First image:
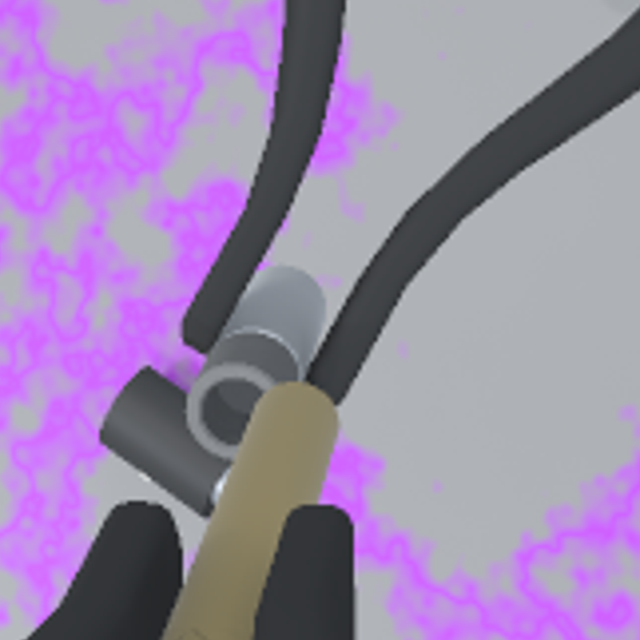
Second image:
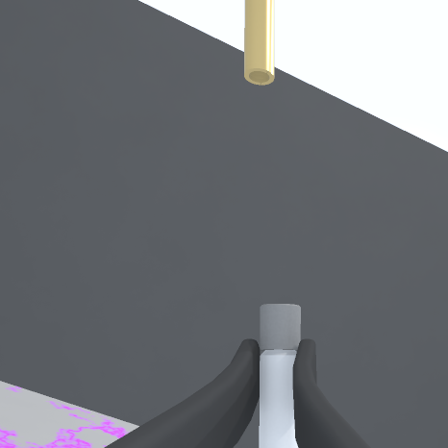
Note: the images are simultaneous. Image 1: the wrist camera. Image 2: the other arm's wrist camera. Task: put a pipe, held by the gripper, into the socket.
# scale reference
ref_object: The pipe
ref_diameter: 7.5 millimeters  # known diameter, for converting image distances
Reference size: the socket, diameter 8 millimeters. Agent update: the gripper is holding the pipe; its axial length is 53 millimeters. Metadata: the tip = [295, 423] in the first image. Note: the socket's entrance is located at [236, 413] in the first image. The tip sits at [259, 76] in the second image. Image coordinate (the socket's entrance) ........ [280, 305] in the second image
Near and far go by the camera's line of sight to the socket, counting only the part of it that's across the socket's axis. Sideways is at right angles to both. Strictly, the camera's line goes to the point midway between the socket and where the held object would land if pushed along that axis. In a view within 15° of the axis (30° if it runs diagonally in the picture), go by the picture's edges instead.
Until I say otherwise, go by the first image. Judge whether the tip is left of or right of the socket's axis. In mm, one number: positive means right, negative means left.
5.6

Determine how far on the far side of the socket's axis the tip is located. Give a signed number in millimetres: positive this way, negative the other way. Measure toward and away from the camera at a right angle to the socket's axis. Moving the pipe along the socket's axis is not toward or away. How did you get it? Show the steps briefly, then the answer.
The first image: tip at [295, 423], socket at [236, 413]
The second image: tip at [259, 76], socket at [280, 305]
Let g be the gap along the axis, d the offset away from the first image's camera, and s the offset to the right in the first image
s ≈ 5.6 mm
In the first image it looks -1.3 mm out along the axis: 0.35 g + 0.94 d - 0.03 s = -1.3
In the second image it looks 57.2 mm out along the axis: 0.99 g - 0.11 d = 57.2
Solving: g = 55.4 mm, d = -21.8 mm
Answer: -21.8
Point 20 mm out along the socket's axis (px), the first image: [210, 474]
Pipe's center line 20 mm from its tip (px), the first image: [266, 508]
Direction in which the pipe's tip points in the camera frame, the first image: [0.00, -0.38, 0.92]
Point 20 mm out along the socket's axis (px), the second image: [281, 237]
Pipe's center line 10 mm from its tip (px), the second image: [259, 38]
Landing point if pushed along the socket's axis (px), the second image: [257, 295]
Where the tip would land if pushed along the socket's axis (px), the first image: [352, 261]

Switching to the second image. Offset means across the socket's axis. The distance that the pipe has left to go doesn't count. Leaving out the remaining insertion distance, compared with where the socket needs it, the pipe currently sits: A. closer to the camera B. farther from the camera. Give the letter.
A
